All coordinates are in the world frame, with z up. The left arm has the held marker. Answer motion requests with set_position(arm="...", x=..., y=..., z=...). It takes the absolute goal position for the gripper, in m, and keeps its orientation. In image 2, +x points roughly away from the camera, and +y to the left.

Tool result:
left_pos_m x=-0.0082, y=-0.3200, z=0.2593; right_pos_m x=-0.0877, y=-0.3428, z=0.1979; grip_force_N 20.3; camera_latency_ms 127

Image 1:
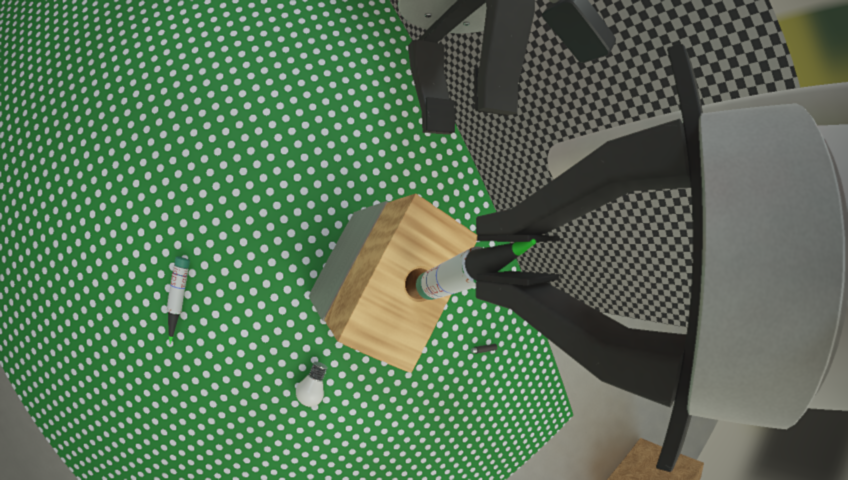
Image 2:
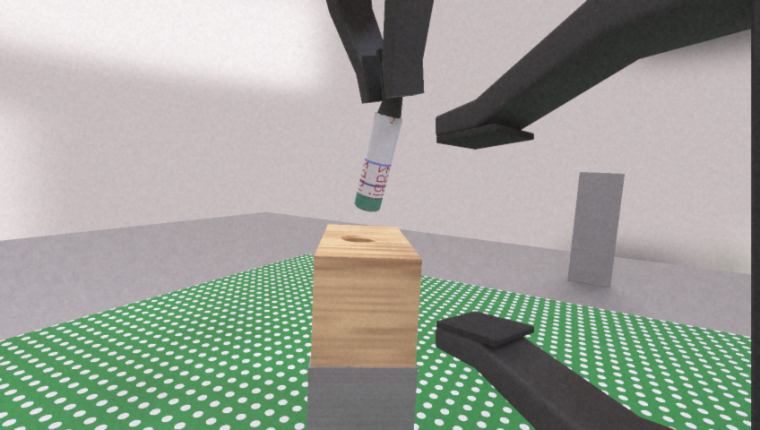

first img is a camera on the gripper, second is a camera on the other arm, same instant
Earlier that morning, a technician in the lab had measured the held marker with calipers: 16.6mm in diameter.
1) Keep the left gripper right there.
set_position(arm="left", x=-0.0082, y=-0.3200, z=0.2593)
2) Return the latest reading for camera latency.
127 ms
